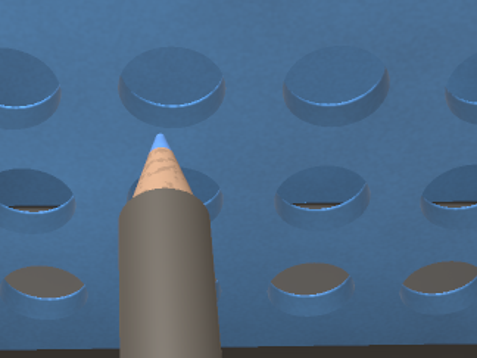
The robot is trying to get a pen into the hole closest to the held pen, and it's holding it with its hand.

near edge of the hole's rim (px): (172, 46)
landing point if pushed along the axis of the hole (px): (160, 80)
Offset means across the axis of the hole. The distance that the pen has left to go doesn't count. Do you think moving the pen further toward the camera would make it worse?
Yes
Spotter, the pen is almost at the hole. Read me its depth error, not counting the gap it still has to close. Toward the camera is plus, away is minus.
+1.5 mm
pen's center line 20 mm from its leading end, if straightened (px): (159, 262)
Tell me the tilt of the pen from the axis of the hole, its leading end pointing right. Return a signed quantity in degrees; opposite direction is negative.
-2
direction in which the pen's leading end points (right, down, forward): [-0.07, -0.76, 0.64]
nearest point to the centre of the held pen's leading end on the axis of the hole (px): (172, 145)
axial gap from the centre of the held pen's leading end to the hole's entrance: 10.3 mm
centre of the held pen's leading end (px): (160, 136)
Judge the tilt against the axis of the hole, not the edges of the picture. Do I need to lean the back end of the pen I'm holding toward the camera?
No.
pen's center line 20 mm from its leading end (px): (165, 251)
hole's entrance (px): (171, 89)
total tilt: 5°
